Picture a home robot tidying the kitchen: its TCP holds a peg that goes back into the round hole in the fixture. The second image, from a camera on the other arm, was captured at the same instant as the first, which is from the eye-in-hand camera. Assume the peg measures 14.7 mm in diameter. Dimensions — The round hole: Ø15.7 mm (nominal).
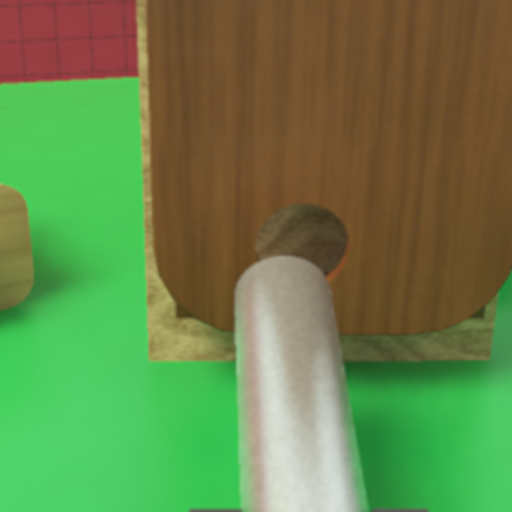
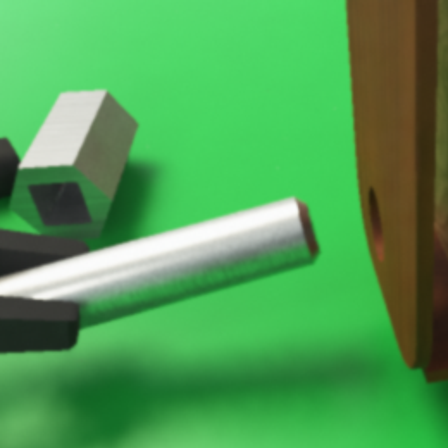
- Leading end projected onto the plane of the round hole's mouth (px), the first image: x=277, y=257
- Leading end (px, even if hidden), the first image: x=281, y=289
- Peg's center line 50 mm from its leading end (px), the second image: x=81, y=292
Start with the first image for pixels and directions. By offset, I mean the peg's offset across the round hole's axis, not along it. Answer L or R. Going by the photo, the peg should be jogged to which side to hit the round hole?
R
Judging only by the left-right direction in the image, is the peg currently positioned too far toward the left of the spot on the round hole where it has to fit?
Yes
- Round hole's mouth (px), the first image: x=302, y=247
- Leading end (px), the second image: x=313, y=228
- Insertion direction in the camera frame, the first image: [0.00, -0.42, 0.91]
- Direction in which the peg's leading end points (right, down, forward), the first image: [0.00, -0.56, 0.83]
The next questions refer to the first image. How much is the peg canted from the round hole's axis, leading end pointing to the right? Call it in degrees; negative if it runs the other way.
2
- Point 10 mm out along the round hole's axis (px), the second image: x=328, y=231
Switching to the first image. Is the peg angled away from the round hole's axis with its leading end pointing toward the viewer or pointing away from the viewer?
Toward
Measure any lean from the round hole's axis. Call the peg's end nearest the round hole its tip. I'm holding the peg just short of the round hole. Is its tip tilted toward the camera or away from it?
Toward the camera.
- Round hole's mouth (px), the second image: x=376, y=224
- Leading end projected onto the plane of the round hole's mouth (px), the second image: x=372, y=220
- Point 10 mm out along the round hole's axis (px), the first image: x=307, y=272
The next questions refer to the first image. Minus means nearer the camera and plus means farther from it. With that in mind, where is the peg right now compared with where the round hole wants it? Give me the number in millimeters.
+0.8 mm
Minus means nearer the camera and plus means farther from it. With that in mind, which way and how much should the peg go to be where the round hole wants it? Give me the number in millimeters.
-0.8 mm
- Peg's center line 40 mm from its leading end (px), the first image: x=300, y=474
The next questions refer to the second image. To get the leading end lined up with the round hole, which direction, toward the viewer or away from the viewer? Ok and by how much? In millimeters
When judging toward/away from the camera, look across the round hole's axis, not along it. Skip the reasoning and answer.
Toward, 4.4 mm
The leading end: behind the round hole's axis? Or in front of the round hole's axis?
Behind
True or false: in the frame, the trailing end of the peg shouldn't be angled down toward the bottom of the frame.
True
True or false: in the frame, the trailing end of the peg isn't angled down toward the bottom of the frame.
False
